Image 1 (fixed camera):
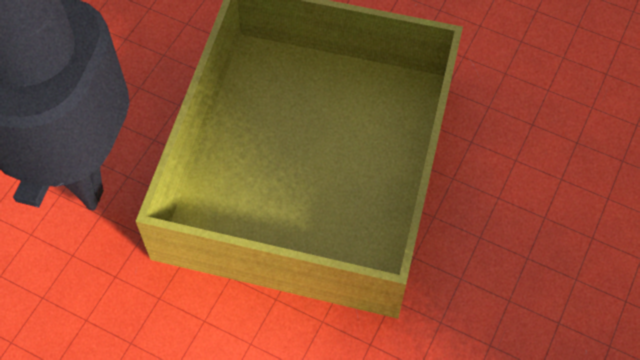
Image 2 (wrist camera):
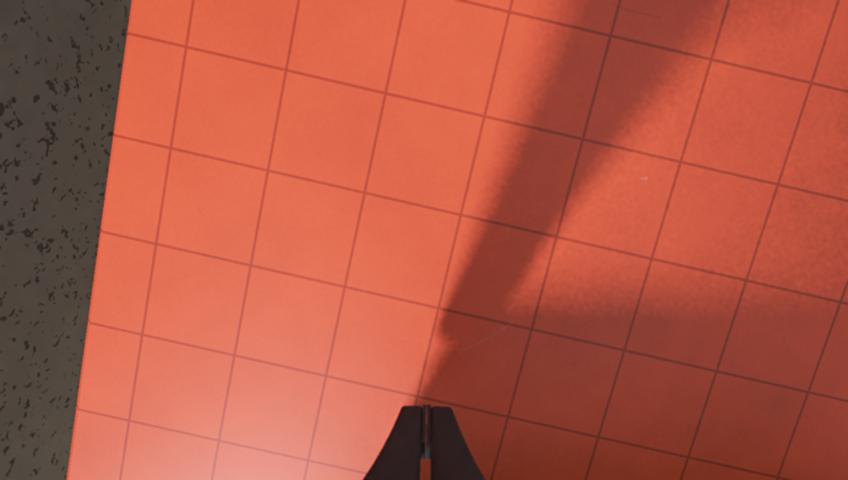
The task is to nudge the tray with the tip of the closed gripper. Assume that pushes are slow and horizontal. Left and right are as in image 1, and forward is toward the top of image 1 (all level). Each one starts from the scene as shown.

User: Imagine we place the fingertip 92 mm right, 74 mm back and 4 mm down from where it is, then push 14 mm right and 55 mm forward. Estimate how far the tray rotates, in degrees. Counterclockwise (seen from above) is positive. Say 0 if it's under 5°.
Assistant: 0

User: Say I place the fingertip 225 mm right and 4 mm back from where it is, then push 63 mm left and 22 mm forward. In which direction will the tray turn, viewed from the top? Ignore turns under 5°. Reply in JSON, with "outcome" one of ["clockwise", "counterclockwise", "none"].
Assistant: {"outcome": "none"}

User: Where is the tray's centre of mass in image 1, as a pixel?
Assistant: [310, 148]

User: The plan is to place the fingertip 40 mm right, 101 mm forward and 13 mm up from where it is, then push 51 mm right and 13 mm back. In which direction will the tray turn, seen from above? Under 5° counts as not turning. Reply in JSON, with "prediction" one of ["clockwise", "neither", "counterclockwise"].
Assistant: {"prediction": "clockwise"}

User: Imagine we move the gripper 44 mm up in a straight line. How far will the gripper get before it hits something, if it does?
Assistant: All the way

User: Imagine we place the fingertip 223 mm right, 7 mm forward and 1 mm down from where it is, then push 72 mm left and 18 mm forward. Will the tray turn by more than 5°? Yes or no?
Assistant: No

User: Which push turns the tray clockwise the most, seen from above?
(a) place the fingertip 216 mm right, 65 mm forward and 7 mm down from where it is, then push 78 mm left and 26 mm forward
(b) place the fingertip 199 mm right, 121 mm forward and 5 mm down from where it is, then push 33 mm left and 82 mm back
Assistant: (b)

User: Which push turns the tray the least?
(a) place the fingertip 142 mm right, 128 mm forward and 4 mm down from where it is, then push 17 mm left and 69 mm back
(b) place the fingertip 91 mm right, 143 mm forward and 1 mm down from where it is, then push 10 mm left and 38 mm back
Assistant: (a)

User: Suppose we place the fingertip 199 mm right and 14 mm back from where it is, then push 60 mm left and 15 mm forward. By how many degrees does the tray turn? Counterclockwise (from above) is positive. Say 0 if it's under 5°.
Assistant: -9

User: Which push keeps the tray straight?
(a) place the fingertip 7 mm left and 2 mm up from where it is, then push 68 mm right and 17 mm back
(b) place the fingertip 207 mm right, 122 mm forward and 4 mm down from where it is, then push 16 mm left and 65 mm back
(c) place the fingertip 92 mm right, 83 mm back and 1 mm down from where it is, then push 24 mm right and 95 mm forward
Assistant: (c)

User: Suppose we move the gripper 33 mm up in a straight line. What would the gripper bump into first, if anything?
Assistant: Nothing

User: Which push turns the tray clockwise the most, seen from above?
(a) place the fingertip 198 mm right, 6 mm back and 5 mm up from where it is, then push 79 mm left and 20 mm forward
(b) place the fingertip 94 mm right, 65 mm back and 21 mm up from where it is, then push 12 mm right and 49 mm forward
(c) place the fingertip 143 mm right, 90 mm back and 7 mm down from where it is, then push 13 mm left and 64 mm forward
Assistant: (a)

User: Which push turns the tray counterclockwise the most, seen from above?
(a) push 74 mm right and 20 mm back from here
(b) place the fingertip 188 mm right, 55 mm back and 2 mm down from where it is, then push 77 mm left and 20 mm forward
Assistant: (a)

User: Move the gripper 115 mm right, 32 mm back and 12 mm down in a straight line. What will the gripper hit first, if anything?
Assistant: The tray
